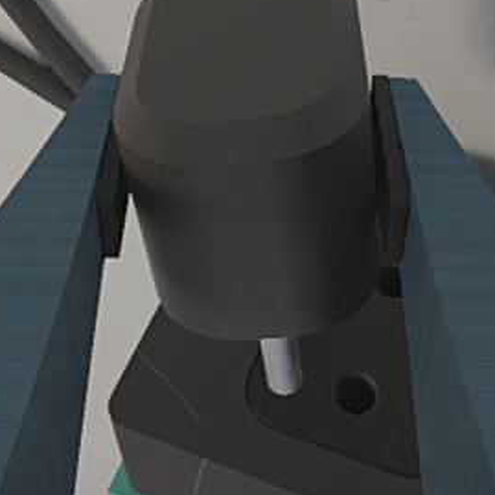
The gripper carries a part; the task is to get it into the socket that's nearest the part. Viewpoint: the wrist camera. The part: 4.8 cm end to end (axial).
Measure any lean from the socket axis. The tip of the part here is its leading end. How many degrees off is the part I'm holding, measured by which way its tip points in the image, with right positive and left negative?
6°

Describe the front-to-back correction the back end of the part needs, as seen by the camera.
Leaning toward the camera

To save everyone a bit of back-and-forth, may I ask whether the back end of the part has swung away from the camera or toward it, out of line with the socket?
Away

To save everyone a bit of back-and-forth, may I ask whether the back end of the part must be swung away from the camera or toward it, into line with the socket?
Toward

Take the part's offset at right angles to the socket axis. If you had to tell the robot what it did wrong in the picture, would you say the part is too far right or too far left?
I'd say it's too far left.

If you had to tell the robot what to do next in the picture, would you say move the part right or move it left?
I'd say move it right.

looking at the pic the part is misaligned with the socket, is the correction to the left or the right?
to the right

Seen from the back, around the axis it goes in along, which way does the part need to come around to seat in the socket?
Clockwise

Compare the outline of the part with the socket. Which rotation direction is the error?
Counterclockwise

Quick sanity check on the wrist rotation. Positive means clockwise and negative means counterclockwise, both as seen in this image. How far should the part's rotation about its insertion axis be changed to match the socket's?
21°

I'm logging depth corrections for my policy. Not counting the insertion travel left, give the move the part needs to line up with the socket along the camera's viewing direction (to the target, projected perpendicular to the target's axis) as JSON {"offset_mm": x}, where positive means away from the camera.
{"offset_mm": 4}

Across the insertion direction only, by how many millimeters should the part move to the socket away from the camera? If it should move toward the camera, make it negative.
+4 mm
